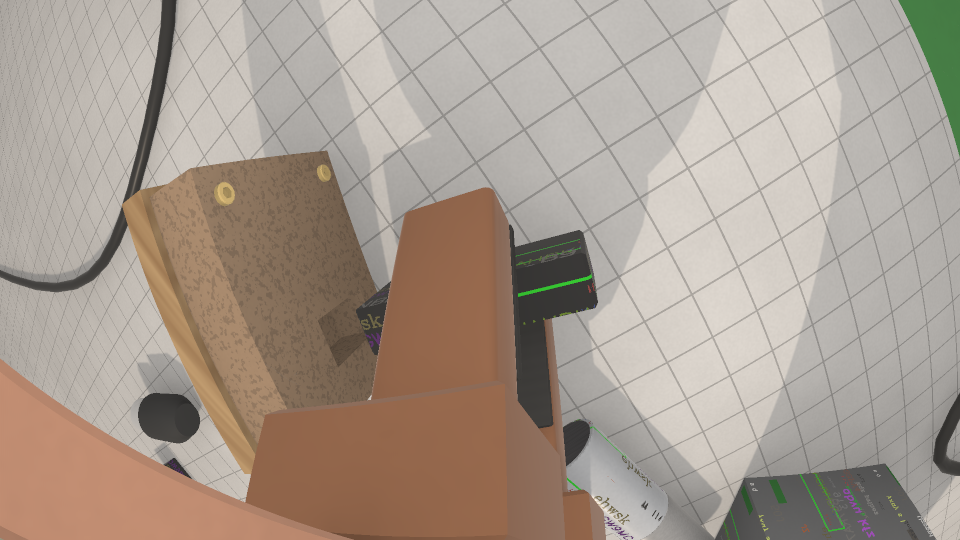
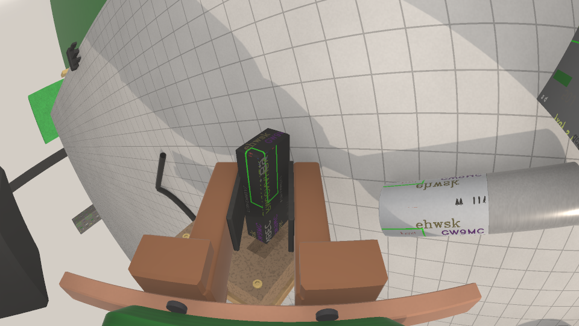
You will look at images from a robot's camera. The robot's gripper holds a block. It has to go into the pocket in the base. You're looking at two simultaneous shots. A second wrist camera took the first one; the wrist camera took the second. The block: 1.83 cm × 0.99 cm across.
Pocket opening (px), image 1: [349, 325]
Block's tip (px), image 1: [381, 315]
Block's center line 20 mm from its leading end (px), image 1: [467, 294]
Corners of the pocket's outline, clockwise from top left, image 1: [317, 320], [359, 288], [376, 329], [338, 367]
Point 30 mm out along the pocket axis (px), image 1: [478, 295]
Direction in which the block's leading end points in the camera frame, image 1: [-0.93, 0.24, 0.28]
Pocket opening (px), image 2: [267, 240]
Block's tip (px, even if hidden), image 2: [269, 227]
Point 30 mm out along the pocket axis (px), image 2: [263, 191]
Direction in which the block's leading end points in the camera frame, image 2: [0.00, 0.82, 0.57]
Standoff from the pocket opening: 7 mm
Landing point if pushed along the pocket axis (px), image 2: [270, 237]
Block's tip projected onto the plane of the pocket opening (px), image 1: [353, 322]
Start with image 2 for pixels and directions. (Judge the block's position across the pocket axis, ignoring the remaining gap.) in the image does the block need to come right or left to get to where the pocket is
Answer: left
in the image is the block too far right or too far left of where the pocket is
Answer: too far right
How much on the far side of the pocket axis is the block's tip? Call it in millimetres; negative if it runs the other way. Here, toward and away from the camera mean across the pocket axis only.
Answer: 2
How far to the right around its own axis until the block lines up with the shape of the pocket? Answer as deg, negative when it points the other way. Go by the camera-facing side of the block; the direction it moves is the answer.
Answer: 0
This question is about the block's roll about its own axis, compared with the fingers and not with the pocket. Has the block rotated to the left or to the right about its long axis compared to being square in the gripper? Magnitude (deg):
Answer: 32 degrees left
